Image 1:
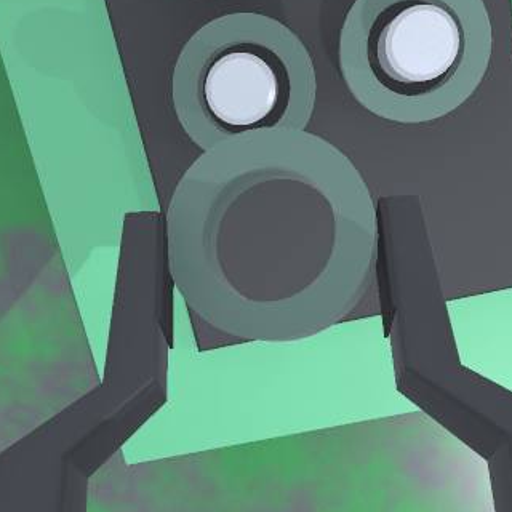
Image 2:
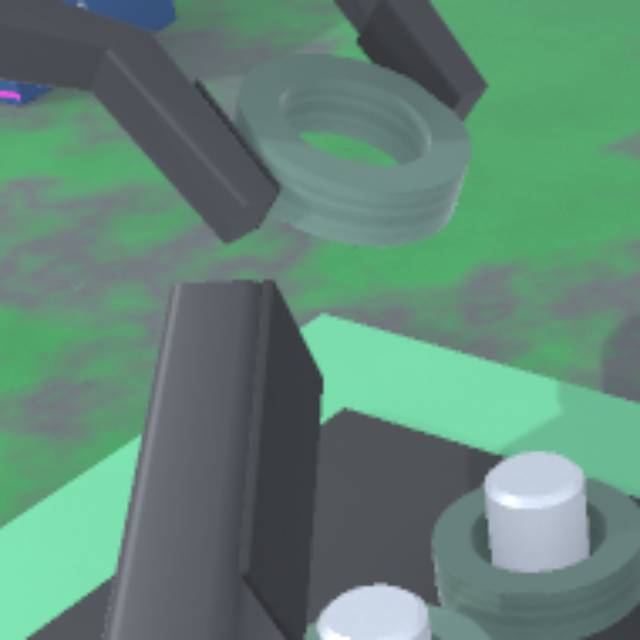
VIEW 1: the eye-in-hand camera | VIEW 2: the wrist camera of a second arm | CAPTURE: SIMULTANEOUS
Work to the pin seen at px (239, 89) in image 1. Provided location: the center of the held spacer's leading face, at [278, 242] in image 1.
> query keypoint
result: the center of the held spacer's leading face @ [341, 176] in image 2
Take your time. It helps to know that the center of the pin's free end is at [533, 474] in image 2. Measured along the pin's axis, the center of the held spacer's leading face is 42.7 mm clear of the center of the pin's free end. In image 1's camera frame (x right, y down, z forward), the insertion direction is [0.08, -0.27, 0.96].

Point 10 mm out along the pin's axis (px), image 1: [235, 88]
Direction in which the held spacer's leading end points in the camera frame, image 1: [0.24, 0.08, 0.97]
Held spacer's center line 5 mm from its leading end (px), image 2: [350, 146]
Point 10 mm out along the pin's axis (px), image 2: [528, 414]
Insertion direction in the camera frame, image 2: [0.02, 0.83, 0.56]
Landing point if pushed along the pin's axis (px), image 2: [379, 443]
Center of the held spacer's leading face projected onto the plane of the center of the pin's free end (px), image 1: [284, 204]
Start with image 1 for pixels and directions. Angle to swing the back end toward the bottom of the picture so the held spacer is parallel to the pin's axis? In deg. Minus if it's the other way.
20
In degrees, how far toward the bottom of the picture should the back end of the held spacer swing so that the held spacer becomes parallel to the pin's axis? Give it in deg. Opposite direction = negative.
20
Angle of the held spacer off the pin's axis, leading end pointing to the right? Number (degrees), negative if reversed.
10
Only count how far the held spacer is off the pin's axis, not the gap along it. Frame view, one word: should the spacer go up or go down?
up
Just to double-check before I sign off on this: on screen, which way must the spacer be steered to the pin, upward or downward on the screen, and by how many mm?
Upward, 23 mm
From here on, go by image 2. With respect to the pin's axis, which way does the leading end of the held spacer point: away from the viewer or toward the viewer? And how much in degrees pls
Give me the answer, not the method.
Away, 10 degrees
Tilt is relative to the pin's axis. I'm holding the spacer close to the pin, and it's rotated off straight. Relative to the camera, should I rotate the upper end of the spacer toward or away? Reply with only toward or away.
away
